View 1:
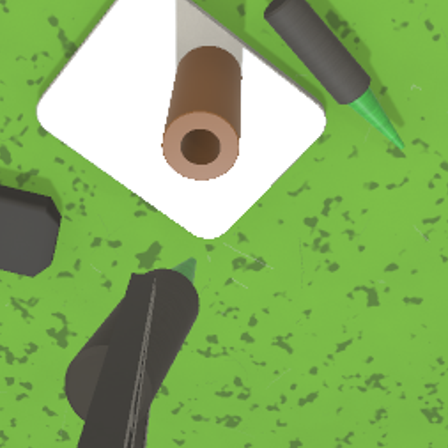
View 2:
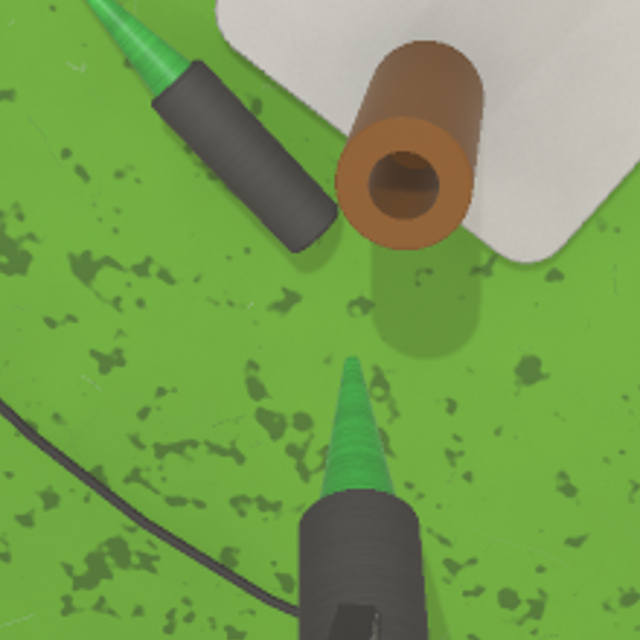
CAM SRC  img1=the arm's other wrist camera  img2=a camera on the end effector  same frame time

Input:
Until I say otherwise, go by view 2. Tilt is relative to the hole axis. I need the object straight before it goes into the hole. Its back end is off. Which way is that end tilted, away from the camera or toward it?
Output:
Away from the camera.
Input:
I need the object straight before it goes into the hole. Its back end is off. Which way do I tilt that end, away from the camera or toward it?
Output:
Toward the camera.
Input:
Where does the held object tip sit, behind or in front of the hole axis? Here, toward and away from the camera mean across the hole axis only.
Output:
Behind
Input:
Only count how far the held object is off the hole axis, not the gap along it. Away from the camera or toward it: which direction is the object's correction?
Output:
Toward the camera.
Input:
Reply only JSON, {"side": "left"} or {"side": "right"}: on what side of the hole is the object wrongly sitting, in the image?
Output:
{"side": "left"}
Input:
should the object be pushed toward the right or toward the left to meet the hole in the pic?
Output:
toward the right
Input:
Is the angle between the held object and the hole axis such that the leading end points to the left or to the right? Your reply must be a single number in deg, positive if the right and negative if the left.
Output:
-12
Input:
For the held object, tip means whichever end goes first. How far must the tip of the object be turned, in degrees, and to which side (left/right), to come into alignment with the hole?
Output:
12 degrees, right
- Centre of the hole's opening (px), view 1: (200, 147)
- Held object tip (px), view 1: (192, 261)
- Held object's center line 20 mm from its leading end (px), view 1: (174, 287)
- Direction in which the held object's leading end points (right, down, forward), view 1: [0.21, -0.18, 0.96]
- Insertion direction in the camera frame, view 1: [0.09, -0.47, 0.88]
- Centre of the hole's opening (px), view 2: (403, 185)
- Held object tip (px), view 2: (352, 361)
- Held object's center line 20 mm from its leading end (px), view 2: (356, 468)
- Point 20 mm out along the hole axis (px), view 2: (393, 225)
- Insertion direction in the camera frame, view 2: [0.09, -0.47, 0.88]
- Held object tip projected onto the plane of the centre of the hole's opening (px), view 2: (395, 199)
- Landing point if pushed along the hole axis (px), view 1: (205, 139)
